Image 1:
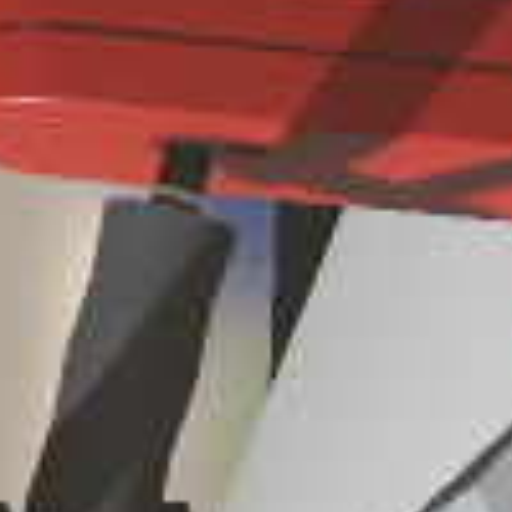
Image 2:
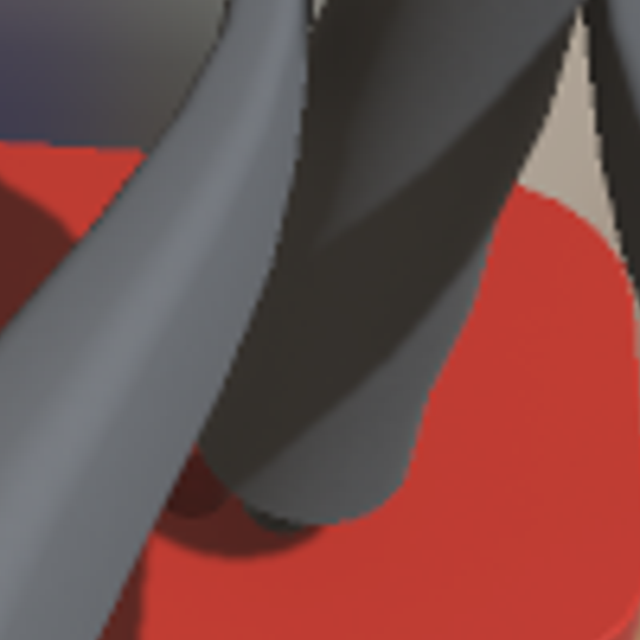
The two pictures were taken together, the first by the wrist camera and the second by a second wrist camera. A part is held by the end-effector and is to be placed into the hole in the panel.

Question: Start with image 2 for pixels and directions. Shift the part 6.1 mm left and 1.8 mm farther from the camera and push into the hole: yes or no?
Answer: No. Swing the part's tail end 10 deg left, pivoting on its tip. Then make that move, and slide it straight in.
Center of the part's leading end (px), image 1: (191, 147)
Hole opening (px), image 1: (246, 150)
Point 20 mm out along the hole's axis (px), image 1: (226, 332)
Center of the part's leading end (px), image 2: (278, 503)
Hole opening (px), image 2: (191, 484)
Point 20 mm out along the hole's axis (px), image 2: (201, 285)
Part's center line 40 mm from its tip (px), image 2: (424, 88)
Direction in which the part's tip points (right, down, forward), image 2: [-0.26, 0.76, 0.59]
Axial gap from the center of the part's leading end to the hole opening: 0.6 mm
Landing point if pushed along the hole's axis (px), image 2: (278, 508)
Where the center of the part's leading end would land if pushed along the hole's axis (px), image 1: (191, 141)
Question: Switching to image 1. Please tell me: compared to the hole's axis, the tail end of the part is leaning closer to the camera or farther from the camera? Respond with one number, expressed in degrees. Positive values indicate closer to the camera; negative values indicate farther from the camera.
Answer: 1
